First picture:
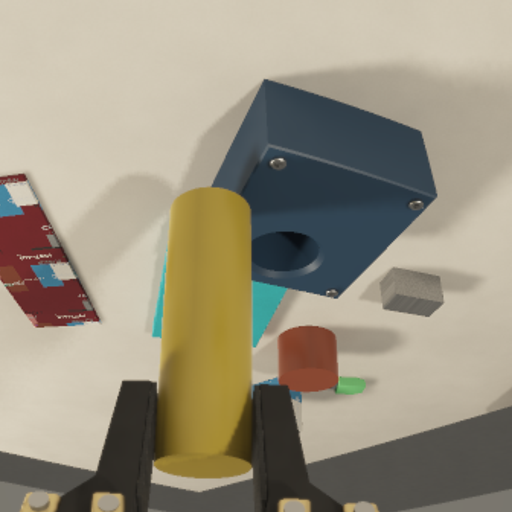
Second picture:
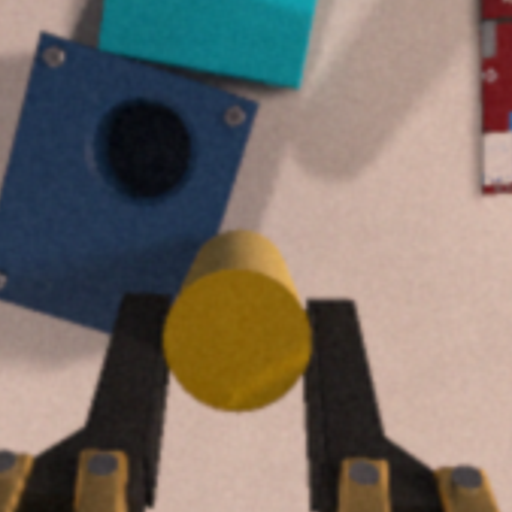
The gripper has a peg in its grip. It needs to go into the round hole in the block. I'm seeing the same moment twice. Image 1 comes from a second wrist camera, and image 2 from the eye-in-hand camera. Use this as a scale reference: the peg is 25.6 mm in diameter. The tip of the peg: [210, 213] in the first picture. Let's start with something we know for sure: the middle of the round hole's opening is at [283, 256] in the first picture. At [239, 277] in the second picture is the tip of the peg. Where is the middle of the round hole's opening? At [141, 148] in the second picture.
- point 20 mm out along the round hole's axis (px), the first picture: [285, 301]
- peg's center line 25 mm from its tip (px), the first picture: [208, 277]
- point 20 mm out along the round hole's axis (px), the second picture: [131, 147]
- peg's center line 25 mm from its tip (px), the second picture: [238, 291]
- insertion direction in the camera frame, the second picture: [0.02, -0.23, 0.97]
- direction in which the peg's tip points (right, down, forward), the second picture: [0.02, -0.23, 0.97]
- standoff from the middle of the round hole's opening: 7.4 mm
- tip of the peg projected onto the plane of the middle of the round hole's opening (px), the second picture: [239, 273]
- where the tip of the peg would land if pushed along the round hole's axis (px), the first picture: [210, 195]

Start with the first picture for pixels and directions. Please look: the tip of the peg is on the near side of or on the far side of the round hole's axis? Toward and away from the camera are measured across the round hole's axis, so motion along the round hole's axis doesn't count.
near side

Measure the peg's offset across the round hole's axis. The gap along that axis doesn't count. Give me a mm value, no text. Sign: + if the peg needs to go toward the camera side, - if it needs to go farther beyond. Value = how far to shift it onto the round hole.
-35.1

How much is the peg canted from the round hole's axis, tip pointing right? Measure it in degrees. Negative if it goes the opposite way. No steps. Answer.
0

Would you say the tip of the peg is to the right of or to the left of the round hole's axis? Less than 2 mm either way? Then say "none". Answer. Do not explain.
left

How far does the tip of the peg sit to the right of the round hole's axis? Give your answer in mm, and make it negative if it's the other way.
-24.9
